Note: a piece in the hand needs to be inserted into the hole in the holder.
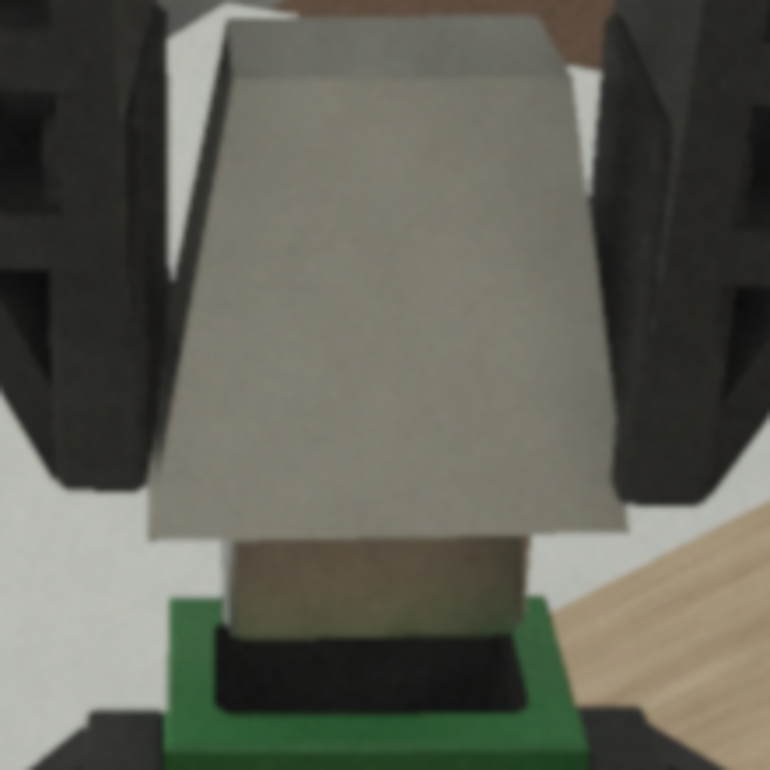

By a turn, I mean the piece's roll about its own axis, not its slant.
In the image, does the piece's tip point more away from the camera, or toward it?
away

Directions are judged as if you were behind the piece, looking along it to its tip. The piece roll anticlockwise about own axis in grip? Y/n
yes

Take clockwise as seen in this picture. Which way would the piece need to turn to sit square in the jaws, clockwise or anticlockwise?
clockwise

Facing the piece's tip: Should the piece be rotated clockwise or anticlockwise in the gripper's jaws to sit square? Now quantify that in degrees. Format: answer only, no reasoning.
anticlockwise, 5°
